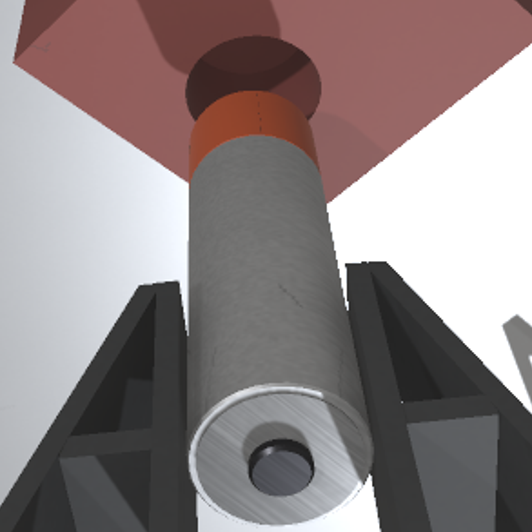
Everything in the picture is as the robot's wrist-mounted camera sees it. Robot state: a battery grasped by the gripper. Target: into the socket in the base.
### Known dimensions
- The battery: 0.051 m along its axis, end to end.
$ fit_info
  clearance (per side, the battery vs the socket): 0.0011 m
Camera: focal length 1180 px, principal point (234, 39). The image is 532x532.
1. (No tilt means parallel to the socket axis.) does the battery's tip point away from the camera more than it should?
yes

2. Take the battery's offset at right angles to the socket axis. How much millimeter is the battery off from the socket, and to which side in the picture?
0.8 mm to the left

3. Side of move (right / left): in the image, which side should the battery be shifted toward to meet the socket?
Right
